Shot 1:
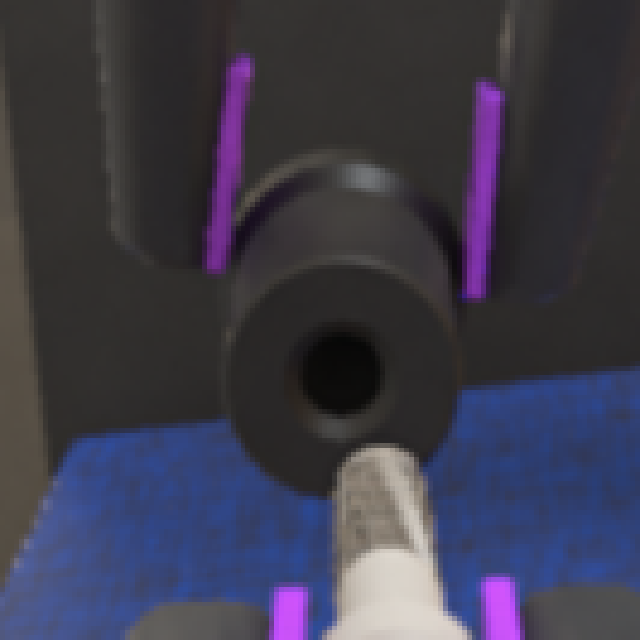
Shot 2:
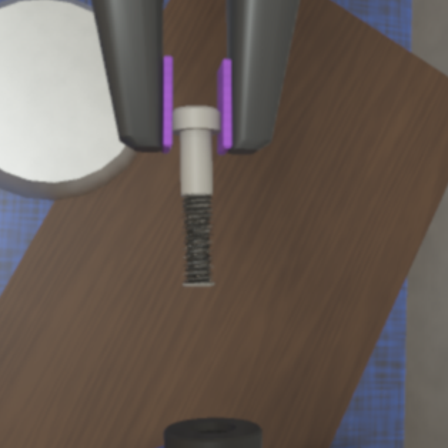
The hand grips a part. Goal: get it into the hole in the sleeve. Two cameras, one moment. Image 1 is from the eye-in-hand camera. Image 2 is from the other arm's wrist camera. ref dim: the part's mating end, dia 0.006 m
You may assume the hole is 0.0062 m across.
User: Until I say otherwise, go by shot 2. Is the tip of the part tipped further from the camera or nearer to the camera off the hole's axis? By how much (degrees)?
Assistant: 1 deg further

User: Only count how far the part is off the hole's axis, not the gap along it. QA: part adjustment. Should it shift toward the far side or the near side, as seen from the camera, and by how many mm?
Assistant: Far side, 1.6 mm

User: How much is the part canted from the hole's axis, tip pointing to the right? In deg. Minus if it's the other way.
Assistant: 1
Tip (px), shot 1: (380, 493)
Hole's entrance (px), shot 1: (341, 379)
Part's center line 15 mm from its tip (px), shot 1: (388, 590)
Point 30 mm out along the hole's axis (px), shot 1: (340, 545)
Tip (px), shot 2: (198, 285)
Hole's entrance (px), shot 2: (212, 427)
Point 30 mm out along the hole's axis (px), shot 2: (211, 261)
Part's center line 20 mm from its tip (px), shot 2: (196, 175)
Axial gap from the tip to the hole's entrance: 25.6 mm
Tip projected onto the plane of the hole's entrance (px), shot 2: (199, 429)
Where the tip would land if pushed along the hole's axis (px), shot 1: (376, 360)
